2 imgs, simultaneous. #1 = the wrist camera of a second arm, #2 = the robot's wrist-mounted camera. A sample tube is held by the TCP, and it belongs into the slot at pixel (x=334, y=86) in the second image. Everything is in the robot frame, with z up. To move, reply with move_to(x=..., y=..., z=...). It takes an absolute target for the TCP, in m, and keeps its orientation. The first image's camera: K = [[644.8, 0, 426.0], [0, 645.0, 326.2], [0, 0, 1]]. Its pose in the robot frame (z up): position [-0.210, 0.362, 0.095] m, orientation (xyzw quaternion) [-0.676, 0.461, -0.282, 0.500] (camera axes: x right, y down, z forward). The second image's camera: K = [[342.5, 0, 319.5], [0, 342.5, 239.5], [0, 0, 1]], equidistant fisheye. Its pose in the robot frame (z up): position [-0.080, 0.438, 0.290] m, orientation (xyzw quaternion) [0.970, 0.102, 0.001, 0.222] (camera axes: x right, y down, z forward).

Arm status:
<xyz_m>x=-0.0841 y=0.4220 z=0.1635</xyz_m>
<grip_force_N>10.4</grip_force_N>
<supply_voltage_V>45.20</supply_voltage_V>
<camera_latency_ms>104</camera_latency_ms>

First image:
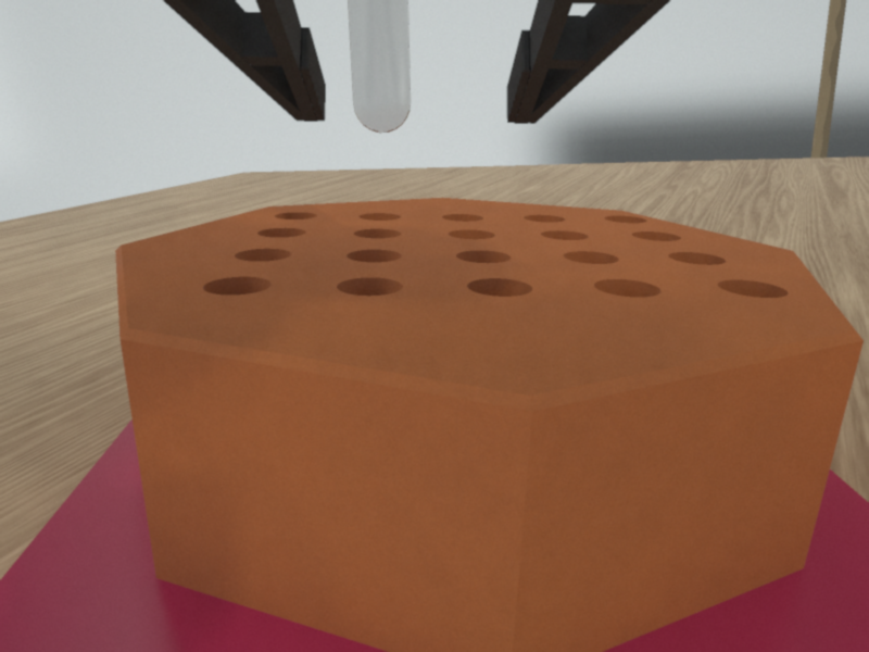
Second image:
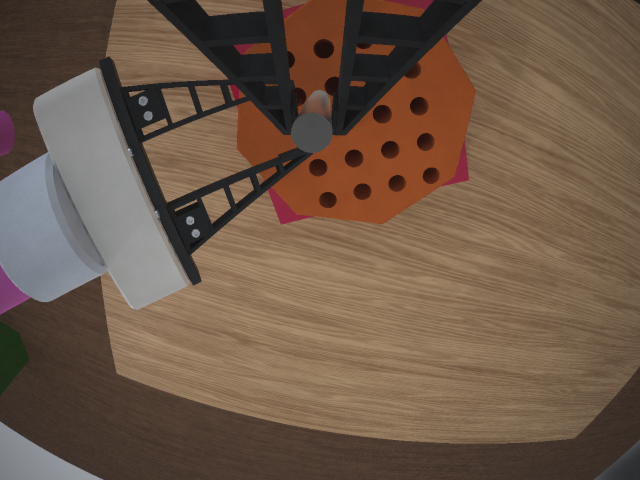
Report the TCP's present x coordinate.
-0.0841 m
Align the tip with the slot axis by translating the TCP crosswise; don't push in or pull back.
move_to(x=-0.0760, y=0.4289, z=0.1637)
